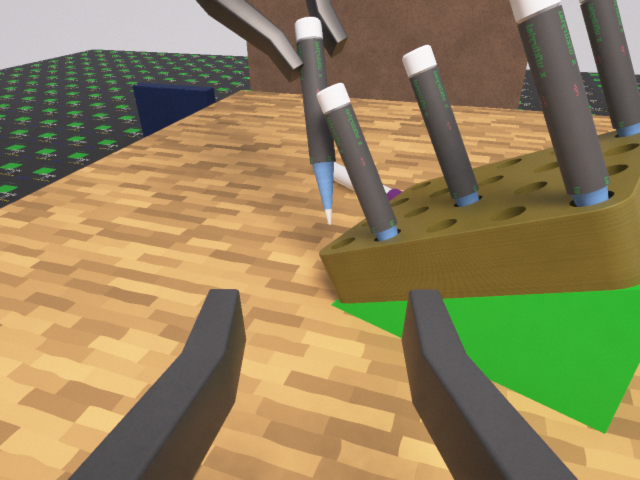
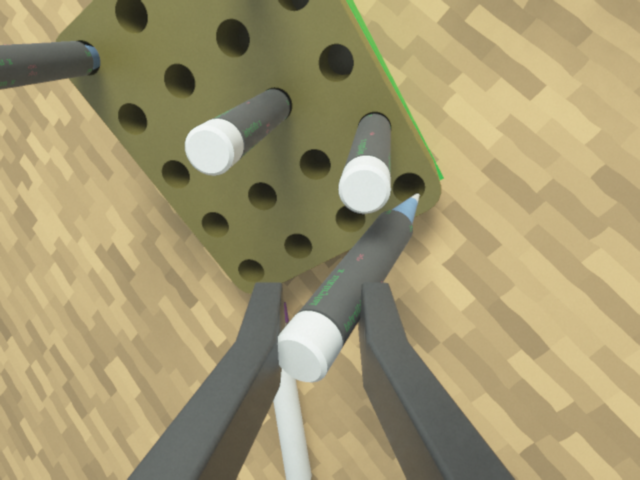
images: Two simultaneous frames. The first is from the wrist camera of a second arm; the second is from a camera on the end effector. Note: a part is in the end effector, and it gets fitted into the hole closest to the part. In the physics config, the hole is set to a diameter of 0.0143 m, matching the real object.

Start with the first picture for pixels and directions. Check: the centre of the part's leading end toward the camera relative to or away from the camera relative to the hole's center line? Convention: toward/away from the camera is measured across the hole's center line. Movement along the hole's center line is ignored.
Toward

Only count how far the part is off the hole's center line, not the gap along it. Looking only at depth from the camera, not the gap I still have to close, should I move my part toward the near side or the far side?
Toward the far side.

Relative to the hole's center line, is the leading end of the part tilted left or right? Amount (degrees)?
17° left

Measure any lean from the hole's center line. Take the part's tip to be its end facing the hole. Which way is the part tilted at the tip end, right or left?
Left

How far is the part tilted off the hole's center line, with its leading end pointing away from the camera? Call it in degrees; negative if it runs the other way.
-6

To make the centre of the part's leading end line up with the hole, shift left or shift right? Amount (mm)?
2.6 mm right
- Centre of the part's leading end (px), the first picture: [329, 224]
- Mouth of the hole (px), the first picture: [343, 243]
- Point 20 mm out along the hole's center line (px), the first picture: [328, 209]
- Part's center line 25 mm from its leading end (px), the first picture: [324, 177]
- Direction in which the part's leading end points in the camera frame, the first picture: [0.11, 0.99, 0.12]
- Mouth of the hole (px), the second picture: [408, 187]
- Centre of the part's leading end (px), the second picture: [417, 195]
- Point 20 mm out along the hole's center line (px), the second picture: [410, 204]
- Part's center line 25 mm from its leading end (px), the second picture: [400, 219]
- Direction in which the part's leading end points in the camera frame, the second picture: [0.44, -0.44, 0.78]
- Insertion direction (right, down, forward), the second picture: [0.15, -0.45, 0.88]
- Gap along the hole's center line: 12.8 mm
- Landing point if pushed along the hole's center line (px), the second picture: [416, 184]
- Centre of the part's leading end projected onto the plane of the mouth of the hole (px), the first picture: [339, 246]
